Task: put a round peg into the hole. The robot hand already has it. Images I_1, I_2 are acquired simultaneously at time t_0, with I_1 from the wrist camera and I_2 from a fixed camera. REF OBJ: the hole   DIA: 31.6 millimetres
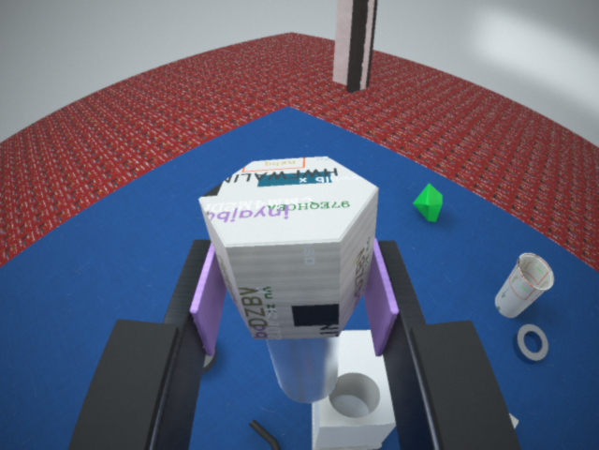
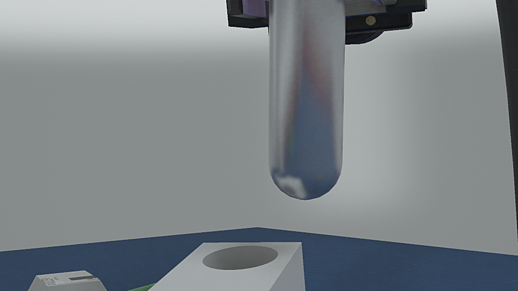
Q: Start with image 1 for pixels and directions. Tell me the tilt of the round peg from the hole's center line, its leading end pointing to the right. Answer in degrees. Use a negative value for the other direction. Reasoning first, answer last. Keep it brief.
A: Leading end at [309, 386]
50 mm back along its center line: [303, 335]
If it were straight, that would be at [313, 333]
The difference has a component of 9.6 px to the left
At about 2.45 px/mm, that's 9.6 / 2.45 = 3.9 mm
Its tail end leans asin(3.9 / 50) = 4° that way, so its leading end points to the right
So: 4

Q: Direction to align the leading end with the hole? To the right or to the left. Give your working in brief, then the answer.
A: Leading end at [309, 386], hole at [354, 394]
Gap along the axis ≈ 23.1 mm
Pushed straight in, it lands at [307, 402]
Its miss has a component of 43.7 px to the left
Scale that way ≈ 1.68 px/mm
Offset = 43.7 / 1.68 = 26.0 mm
So: right

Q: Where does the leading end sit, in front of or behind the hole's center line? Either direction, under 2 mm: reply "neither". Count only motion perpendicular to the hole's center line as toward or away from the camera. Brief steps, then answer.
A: Image 1: leading end at [309, 386], hole at [354, 394]
Image 2: leading end at [304, 198], hole at [240, 257]
Let g be the gap along the axis, d the offset away from image 1's camera, and s the offset to the right in image 1
s ≈ -26.1 mm
In image 1 it looks -3.8 mm out along the axis: 0.44 g + 0.89 d + 0.13 s = -3.8
In image 2 it looks 20.7 mm out along the axis: 0.95 g - 0.25 d + 0.16 s = 20.7
Solving: g = 23.1 mm, d = -11.9 mm
So: in front

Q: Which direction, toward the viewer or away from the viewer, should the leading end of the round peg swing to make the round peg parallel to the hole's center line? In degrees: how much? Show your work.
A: Leading end at [309, 386]
50 mm back along its center line: [303, 335]
If it were straight, that would be at [313, 333]
The difference has a component of 4.3 px toward the viewer
At about 2.0 px/mm, that's 4.3 / 2.0 = 2.2 mm
Its tail end leans asin(2.2 / 50) = 3° that way, so its leading end points away from the viewer
So: toward, 3 degrees
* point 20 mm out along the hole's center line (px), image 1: [360, 379]
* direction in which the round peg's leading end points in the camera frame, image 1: [0.07, 0.80, 0.59]
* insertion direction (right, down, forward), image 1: [-0.01, 0.82, 0.57]
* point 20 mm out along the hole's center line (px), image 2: [235, 210]
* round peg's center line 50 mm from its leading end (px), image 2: [306, 74]
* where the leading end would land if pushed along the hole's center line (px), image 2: [309, 253]

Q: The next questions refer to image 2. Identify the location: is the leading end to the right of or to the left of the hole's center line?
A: right

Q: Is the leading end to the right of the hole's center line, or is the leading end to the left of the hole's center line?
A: right
